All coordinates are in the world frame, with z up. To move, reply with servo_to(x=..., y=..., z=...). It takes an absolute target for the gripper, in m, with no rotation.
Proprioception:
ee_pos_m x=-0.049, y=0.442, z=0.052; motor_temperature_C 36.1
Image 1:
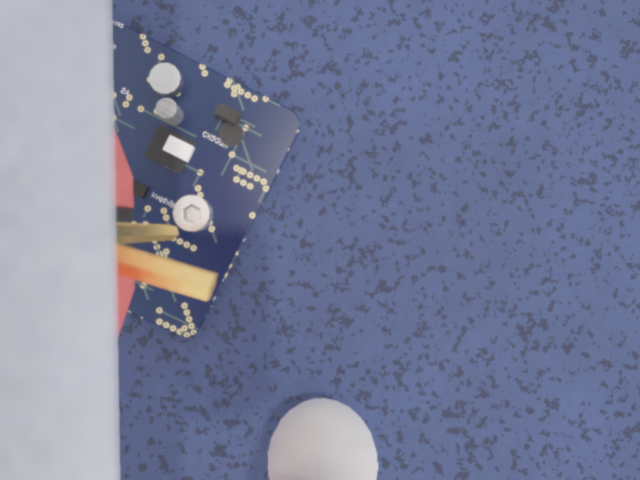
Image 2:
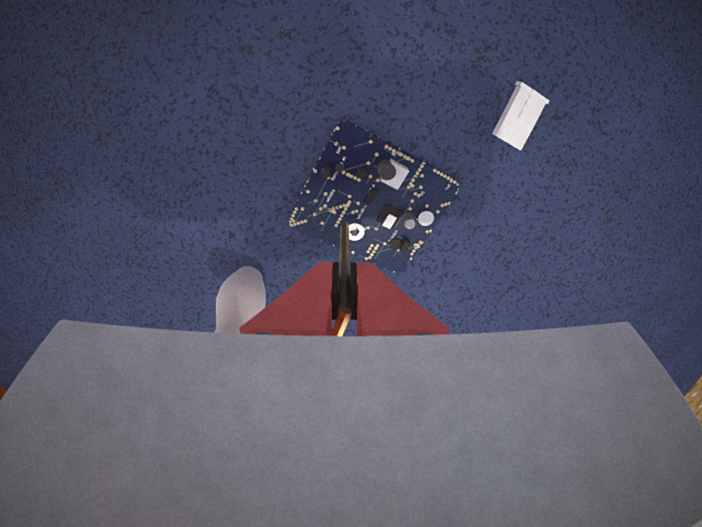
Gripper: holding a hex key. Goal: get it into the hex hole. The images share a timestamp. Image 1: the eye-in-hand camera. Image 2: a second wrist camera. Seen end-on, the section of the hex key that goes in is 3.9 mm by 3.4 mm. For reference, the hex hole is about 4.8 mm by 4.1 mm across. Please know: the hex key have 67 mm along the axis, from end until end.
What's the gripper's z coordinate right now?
0.052

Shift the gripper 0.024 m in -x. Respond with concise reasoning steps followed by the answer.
Now at x=-0.049, y=0.442, z=0.052
Move by x=-0.024, y=0.000, z=0.000
x: -0.049 - 0.024 = -0.073
y: 0.442 + 0.000 = 0.442
z: 0.052 + 0.000 = 0.052
=> servo_to(x=-0.073, y=0.442, z=0.052)
